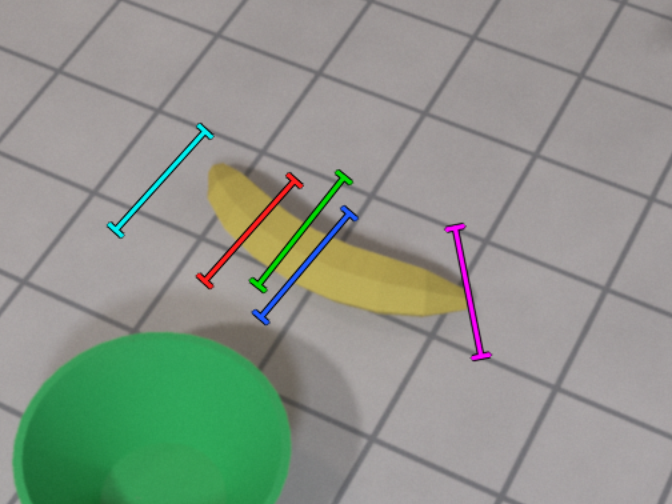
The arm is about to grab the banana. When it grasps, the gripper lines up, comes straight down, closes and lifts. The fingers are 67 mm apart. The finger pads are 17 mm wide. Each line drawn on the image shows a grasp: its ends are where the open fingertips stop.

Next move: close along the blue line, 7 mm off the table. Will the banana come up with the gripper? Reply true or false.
true
